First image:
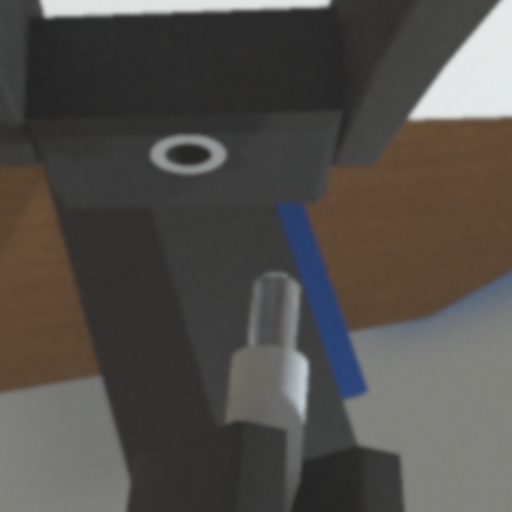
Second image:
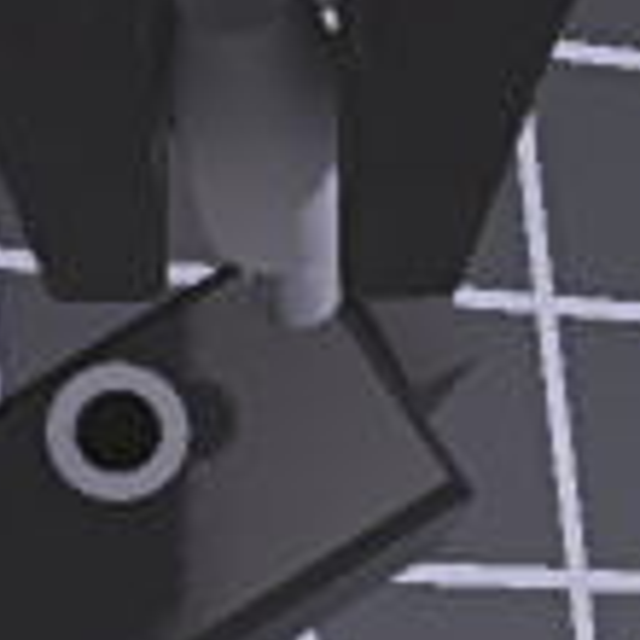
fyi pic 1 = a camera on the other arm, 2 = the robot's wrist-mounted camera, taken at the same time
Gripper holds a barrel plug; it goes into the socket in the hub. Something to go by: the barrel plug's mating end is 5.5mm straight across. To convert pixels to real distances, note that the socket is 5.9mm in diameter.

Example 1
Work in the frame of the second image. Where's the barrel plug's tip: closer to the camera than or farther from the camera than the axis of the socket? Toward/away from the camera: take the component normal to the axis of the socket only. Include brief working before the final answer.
The second image: tip at [297, 292], socket at [117, 431]
The first image: tip at [277, 281], socket at [188, 154]
Let g be the gap along the axis, d the offset away from the second image's camera, and s the offset to the right in the second image
s ≈ 9.8 mm
In the second image it looks 8.9 mm out along the axis: 0.31 g + 0.95 d - 0.1 s = 8.9
In the first image it looks 15.0 mm out along the axis: 0.87 g - 0.38 d + 0.3 s = 15.0
Solving: g = 16.1 mm, d = 5.1 mm
=> farther
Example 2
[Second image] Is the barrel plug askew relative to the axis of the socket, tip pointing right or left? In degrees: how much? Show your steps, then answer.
Tip at [297, 292]
20 mm back along its center line: [261, 116]
If it were straight, that would be at [334, 148]
The difference has a component of 77.5 px left
At about 19.42 px/mm, that's 77.5 / 19.42 = 4.0 mm
Its back end leans asin(4.0 / 20) = 12° that way, so its tip points right
=> 12° right
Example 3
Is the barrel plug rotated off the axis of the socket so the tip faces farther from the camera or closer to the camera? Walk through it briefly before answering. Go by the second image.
Tip at [297, 292]
20 mm back along its center line: [261, 116]
If it were straight, that would be at [334, 148]
The difference has a component of 23.7 px farther from the camera
At about 18.31 px/mm, that's 23.7 / 18.31 = 1.3 mm
Its back end leans asin(1.3 / 20) = 4° that way, so its tip points closer to the camera
=> closer
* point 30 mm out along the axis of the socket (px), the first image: [187, 388]
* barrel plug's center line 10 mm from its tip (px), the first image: [270, 354]
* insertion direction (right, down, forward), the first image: [0.01, -0.96, 0.27]
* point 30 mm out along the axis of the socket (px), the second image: [127, 257]
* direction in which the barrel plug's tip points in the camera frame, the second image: [0.15, 0.24, 0.96]
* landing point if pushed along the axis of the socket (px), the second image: [274, 381]
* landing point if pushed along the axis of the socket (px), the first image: [274, 163]
